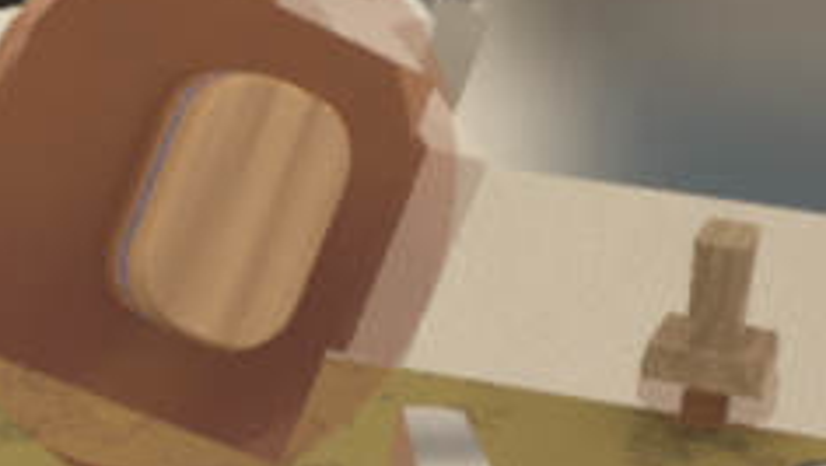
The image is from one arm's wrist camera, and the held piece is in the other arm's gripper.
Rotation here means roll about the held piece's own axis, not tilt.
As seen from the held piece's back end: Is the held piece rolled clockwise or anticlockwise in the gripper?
anticlockwise
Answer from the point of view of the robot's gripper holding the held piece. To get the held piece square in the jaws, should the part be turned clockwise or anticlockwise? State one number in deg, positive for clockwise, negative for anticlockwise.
11.4
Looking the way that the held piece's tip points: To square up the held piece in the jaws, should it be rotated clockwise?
yes
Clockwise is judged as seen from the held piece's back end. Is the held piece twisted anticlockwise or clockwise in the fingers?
anticlockwise
